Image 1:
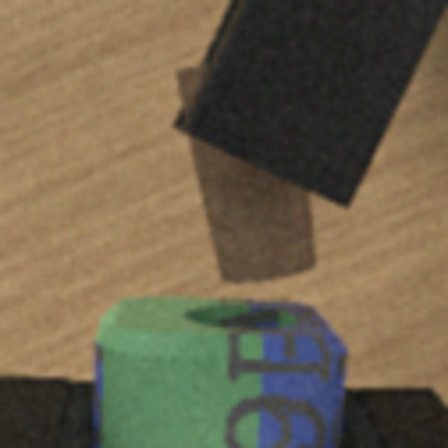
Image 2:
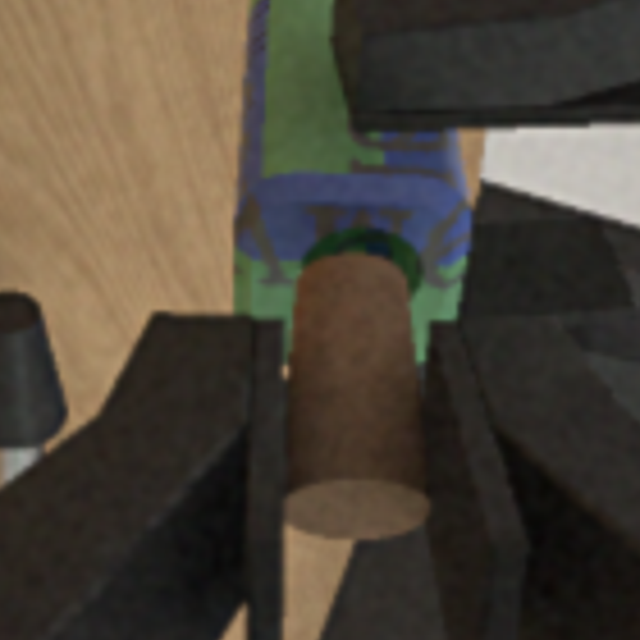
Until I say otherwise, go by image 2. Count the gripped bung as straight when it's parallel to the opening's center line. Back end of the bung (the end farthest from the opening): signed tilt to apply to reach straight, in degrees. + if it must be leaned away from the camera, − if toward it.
-12°
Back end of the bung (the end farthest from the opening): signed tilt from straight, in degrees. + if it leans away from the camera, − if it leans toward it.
12°
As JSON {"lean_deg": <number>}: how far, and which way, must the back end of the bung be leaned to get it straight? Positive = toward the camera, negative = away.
{"lean_deg": 12}
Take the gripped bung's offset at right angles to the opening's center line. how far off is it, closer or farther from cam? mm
closer, 3.0 mm
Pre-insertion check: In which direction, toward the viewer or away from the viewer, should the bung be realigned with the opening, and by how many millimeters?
Away from the viewer, 3.0 mm
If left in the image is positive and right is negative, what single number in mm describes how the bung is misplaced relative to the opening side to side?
+1.0 mm
